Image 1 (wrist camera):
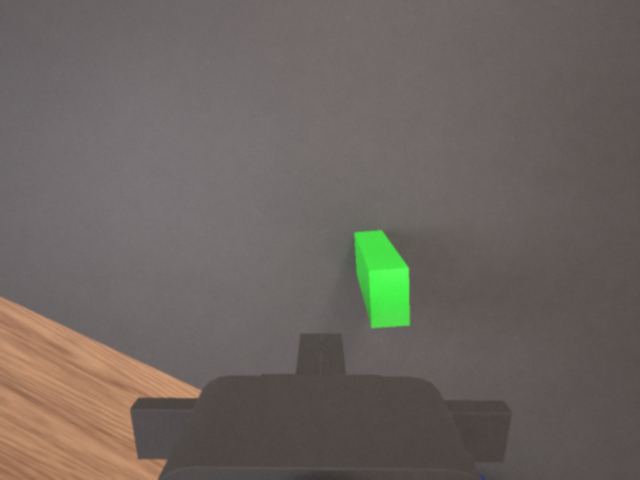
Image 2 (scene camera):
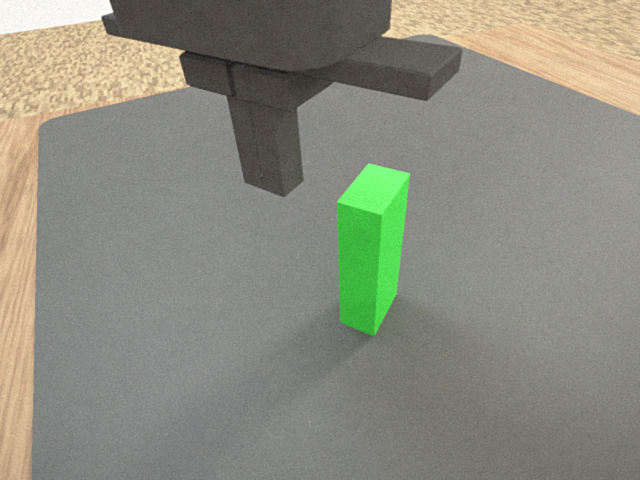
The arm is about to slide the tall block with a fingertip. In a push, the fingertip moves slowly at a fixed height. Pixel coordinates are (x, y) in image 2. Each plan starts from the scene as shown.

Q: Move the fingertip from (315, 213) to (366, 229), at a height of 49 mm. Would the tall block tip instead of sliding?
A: Yes.

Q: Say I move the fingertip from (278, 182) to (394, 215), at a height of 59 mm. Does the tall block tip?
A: Yes
